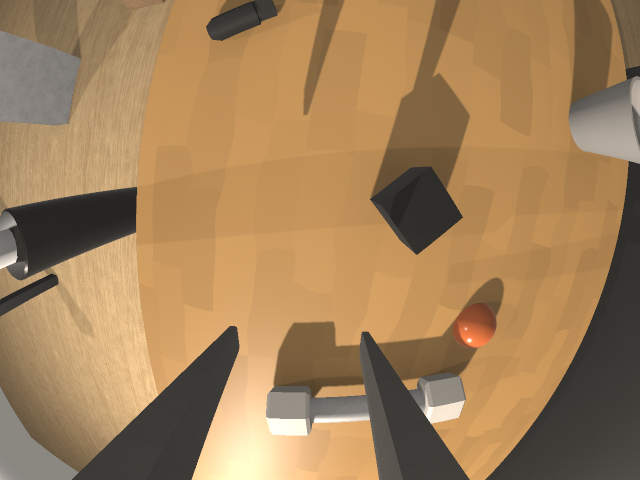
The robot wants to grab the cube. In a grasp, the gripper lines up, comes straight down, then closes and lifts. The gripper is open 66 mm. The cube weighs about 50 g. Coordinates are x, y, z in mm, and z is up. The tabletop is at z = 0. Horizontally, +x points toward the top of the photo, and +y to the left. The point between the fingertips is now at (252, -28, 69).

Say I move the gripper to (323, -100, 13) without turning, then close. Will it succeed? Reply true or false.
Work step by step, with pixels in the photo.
Open fingertips: (362, 194) and (453, 199)
Their height above the table: 13 mm
Way in: clear.
The fingers overlap it by 25 mm from their tips.
Width at the pads: 52 mm
Once gripped, the pads press on it head-on.
Weight: about 50 g
Center of mass: (414, 207), 6 mm horizontally from the middle of where it's gripped
The pads can hold that.
Answer: true

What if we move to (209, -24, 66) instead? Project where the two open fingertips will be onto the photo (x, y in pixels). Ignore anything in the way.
(242, 388) and (347, 393)

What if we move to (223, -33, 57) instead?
(256, 364) and (362, 367)

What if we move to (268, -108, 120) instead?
(417, 378) and (547, 354)

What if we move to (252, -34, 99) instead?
(234, 373) and (382, 378)

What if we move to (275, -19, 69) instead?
(216, 296) and (344, 302)

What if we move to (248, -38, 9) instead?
(273, 297) and (363, 299)

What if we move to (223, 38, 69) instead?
(152, 362) and (245, 377)

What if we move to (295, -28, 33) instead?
(247, 244) and (356, 247)
